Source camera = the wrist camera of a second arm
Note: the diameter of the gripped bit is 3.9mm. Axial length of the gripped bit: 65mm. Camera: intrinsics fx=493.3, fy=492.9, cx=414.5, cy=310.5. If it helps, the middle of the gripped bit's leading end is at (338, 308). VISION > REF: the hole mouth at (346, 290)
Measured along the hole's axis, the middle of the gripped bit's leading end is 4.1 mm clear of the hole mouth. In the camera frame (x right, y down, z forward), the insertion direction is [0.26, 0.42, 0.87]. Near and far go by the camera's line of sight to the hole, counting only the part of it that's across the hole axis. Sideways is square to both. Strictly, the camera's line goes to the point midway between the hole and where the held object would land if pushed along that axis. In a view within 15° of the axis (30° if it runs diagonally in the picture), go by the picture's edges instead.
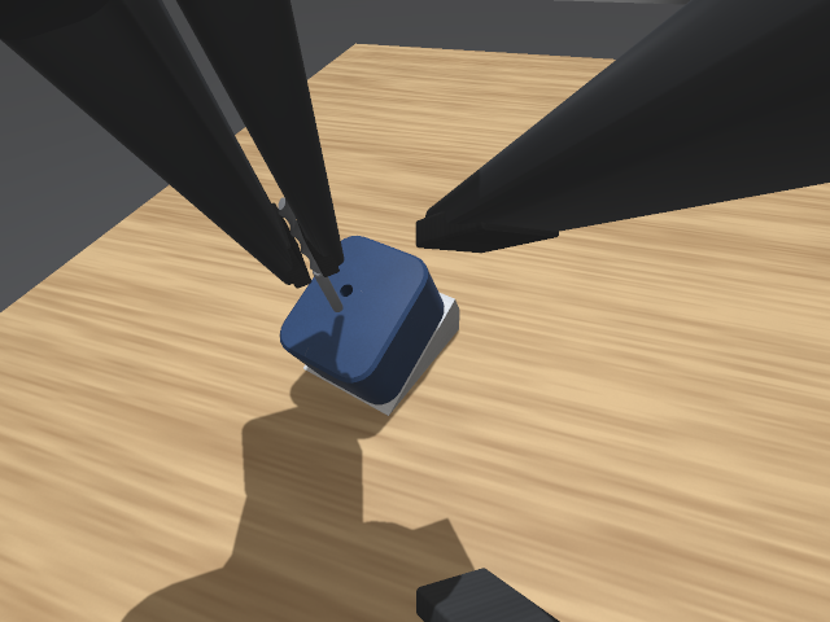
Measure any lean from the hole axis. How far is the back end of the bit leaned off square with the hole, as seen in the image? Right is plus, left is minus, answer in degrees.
7°
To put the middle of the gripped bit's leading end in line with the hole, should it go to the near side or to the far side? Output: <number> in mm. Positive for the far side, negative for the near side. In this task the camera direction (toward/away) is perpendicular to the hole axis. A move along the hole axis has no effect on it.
+7
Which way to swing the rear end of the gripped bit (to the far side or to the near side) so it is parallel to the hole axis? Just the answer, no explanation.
far side
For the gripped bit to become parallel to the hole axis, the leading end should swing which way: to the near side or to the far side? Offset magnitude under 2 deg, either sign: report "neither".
near side
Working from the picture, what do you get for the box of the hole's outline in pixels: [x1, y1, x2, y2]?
[339, 284, 353, 296]
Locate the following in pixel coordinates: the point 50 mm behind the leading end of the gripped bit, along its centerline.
(299, 235)
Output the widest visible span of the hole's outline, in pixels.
14 px
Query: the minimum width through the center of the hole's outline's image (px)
11 px
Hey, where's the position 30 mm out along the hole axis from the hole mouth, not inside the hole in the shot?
(312, 249)
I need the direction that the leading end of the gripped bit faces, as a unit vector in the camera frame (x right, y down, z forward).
[0.08, 0.40, 0.91]
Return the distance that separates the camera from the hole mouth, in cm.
19.3 cm
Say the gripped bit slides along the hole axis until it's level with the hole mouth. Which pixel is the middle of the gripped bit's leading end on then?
(342, 312)
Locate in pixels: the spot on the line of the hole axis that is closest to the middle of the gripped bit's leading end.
(342, 285)
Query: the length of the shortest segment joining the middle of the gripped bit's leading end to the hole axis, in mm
10 mm
